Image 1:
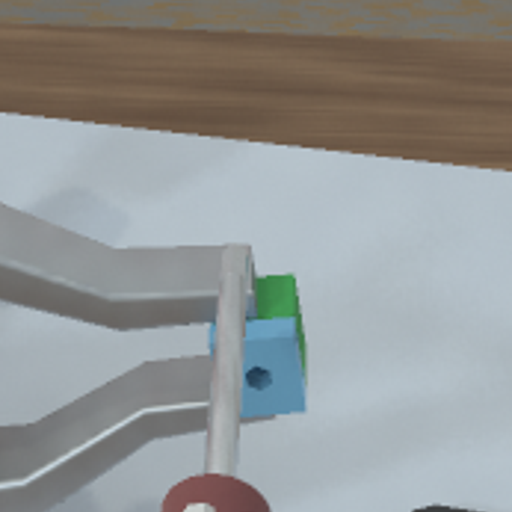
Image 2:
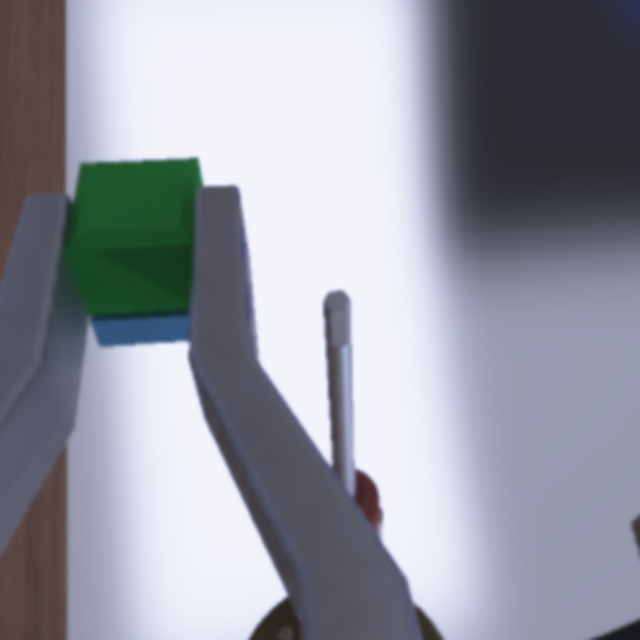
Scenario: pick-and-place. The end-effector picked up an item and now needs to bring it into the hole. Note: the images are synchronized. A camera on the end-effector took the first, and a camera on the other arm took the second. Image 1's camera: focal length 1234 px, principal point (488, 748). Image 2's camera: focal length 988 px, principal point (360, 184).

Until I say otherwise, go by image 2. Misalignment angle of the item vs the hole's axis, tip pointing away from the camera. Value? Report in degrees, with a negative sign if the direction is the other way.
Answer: 0
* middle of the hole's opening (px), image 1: (258, 378)
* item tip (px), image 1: (235, 254)
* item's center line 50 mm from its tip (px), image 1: (223, 428)
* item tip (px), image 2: (336, 299)
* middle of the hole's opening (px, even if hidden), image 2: (160, 299)
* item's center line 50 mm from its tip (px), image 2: (342, 452)
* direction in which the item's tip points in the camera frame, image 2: [-0.01, -0.68, -0.74]
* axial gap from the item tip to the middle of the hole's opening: 3 mm
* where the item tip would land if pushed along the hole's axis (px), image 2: (336, 286)
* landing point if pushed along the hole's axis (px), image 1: (236, 244)

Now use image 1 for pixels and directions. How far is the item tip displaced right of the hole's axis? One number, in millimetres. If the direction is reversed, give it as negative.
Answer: -5

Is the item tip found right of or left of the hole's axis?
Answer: left
